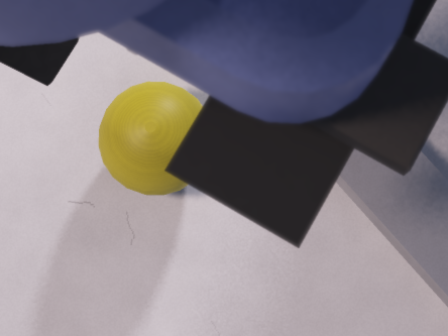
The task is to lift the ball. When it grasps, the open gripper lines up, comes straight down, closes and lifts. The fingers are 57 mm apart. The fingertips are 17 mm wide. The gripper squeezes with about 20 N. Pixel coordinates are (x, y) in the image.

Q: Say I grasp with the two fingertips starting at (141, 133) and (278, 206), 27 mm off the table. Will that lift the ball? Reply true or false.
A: false
